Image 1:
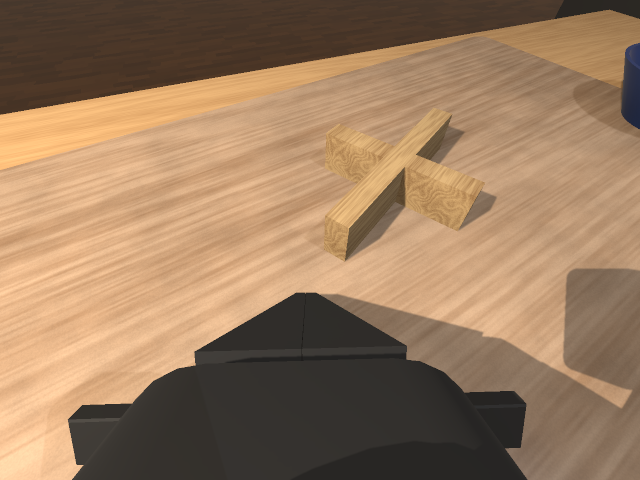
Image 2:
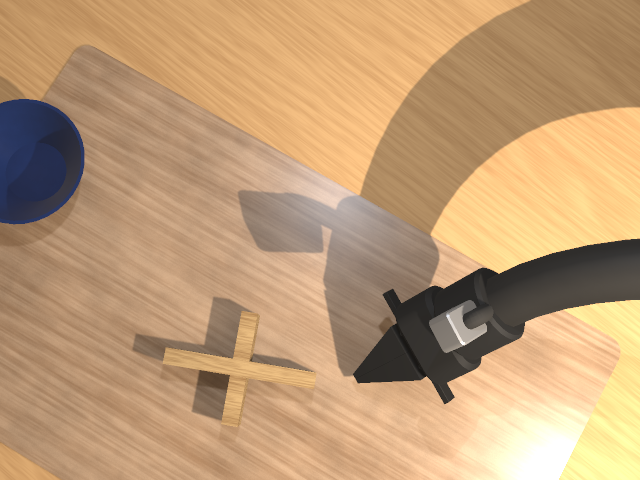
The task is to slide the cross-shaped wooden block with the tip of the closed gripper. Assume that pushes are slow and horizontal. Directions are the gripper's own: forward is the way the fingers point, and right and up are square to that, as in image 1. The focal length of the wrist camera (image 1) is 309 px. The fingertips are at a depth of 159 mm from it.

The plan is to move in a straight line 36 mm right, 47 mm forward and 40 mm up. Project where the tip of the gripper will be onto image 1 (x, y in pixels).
(362, 217)

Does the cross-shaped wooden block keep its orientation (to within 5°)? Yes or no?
Yes

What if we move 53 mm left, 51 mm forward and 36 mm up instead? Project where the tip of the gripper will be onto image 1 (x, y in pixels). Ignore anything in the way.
(224, 224)

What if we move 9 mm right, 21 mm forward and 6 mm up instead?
(321, 281)

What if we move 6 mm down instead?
(306, 317)

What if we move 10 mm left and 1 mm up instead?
(287, 304)
